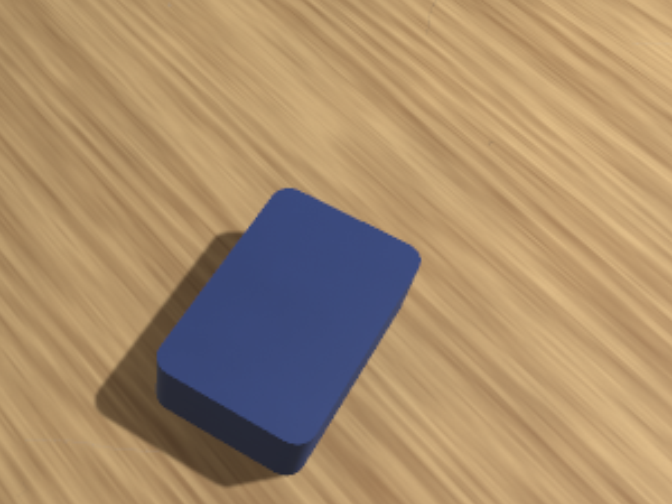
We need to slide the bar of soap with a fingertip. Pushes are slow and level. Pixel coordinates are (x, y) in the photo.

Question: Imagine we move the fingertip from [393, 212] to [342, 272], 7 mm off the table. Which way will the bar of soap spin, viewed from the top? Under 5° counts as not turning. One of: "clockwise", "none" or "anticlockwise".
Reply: none
